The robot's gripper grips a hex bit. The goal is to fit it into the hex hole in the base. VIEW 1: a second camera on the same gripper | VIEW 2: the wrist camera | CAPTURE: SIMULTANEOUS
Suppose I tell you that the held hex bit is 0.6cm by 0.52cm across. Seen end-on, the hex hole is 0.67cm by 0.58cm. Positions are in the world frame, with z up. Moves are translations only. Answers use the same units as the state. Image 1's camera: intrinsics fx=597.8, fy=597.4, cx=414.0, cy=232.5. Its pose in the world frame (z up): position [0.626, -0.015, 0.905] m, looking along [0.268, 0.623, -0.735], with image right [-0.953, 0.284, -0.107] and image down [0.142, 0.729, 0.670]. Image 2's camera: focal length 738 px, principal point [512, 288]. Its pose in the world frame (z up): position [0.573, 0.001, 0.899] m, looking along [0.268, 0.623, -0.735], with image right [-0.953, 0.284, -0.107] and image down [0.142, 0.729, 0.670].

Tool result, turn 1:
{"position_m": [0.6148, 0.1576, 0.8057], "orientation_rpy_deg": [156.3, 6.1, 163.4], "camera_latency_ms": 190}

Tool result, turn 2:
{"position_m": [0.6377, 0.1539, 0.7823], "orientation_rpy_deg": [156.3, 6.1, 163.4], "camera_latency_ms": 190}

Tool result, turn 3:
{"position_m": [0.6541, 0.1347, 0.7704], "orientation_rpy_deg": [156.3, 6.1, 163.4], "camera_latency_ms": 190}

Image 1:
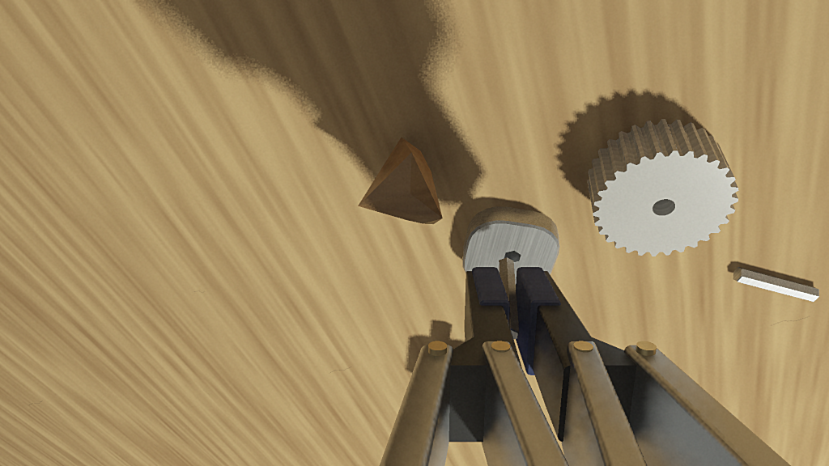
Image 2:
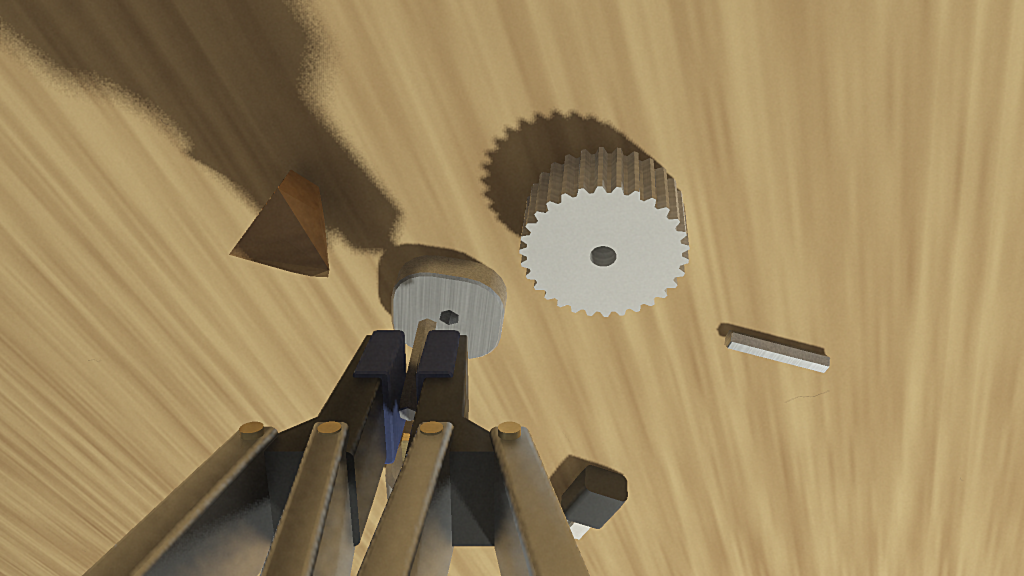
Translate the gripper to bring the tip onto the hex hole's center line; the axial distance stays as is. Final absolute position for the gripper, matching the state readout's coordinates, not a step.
[0.6532, 0.1437, 0.7704]
